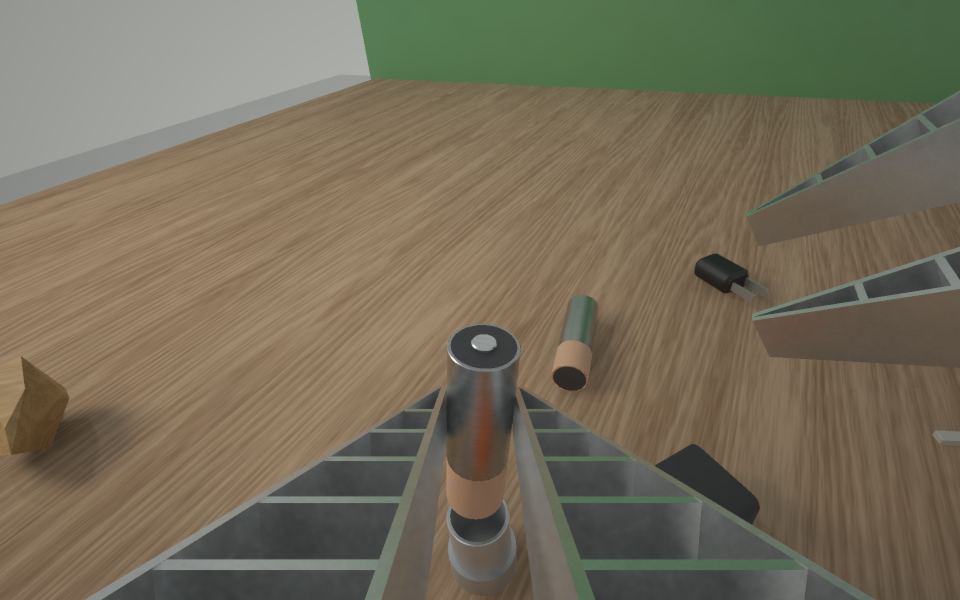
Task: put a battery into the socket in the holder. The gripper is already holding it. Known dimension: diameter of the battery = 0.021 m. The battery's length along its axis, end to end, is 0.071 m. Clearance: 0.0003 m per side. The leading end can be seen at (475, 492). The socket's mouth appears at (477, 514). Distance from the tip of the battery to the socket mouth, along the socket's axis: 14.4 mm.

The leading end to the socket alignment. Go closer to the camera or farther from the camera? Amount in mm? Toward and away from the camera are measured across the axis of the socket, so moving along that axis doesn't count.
0 mm
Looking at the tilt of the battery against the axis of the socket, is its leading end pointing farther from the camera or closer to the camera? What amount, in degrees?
Closer, 0.9°
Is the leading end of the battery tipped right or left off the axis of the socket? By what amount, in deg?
Left, 6.5°
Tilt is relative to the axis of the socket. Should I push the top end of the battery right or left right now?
Left
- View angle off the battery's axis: 33.6°
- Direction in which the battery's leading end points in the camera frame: [-0.04, 0.83, 0.56]
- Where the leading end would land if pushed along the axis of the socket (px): (477, 514)
